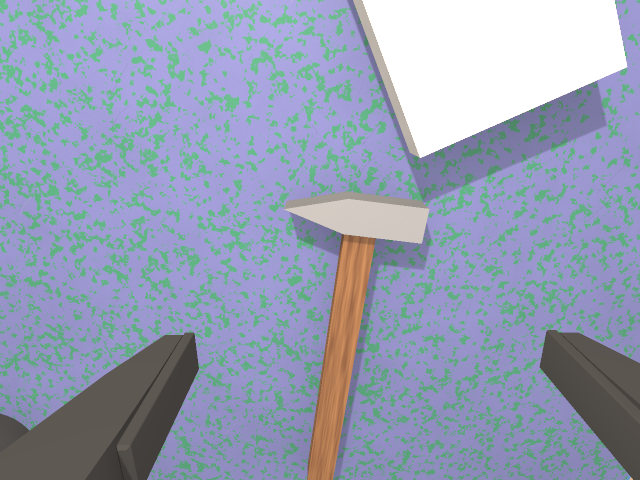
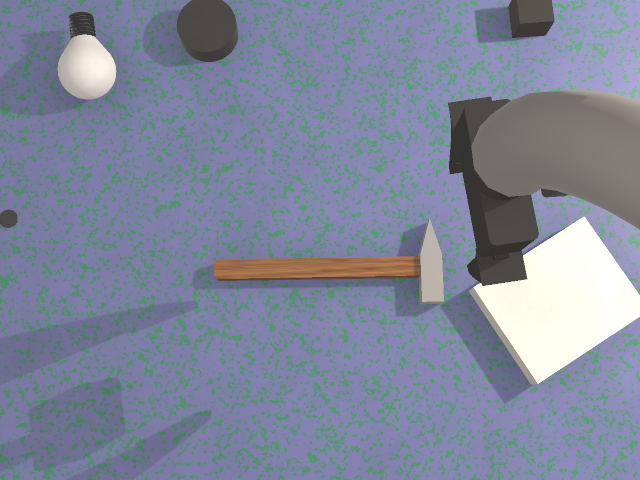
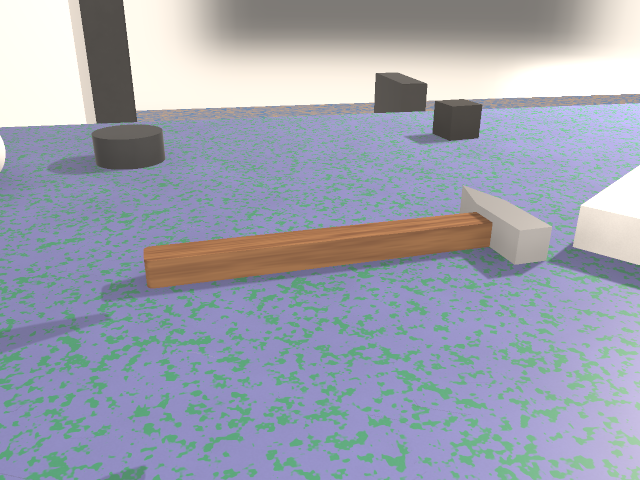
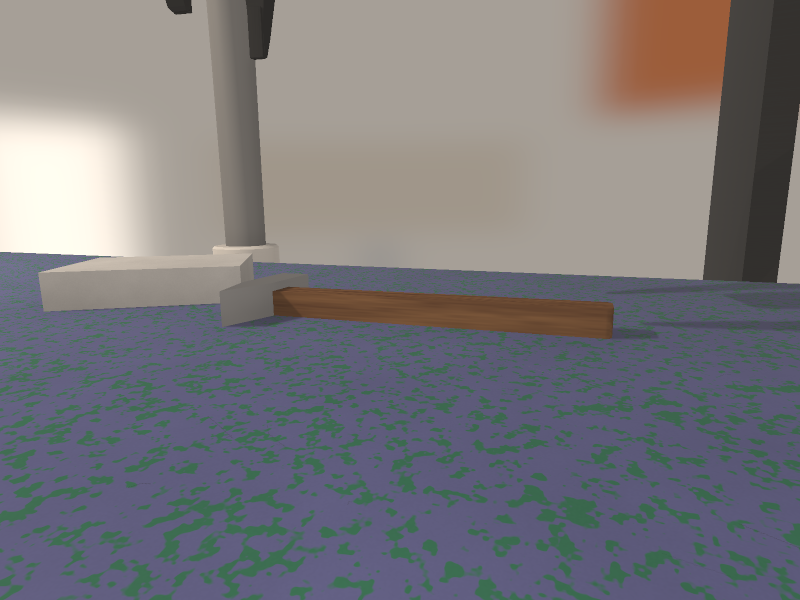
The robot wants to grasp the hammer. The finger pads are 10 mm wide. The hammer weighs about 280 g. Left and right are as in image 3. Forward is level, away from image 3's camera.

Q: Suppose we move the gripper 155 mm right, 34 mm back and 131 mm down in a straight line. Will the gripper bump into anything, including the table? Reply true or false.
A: false
